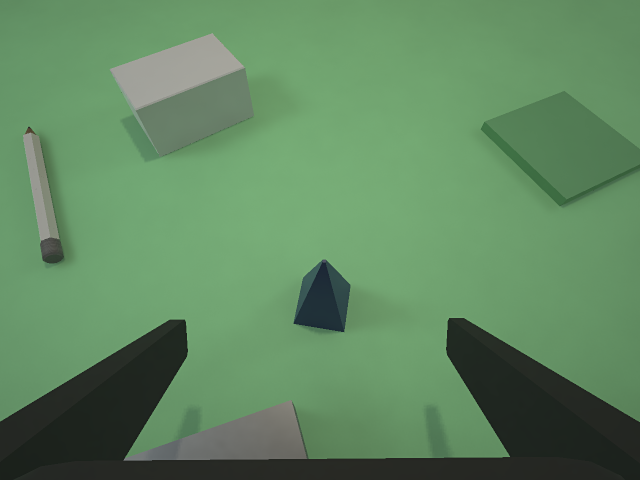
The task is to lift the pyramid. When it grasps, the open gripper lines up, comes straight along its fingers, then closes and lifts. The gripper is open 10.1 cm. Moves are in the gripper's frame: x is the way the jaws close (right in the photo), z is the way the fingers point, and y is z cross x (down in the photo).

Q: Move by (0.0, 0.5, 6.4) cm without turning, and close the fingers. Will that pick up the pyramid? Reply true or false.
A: true
